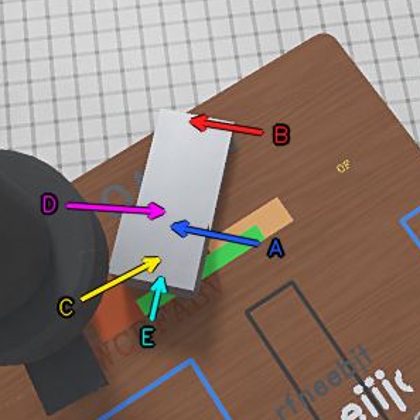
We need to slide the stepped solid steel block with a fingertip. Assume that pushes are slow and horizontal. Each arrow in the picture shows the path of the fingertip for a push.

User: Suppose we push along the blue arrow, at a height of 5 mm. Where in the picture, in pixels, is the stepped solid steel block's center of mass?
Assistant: (172, 221)

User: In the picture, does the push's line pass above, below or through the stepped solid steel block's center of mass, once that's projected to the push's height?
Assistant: Through it

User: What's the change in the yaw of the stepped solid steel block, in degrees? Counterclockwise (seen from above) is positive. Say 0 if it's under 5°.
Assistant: 0
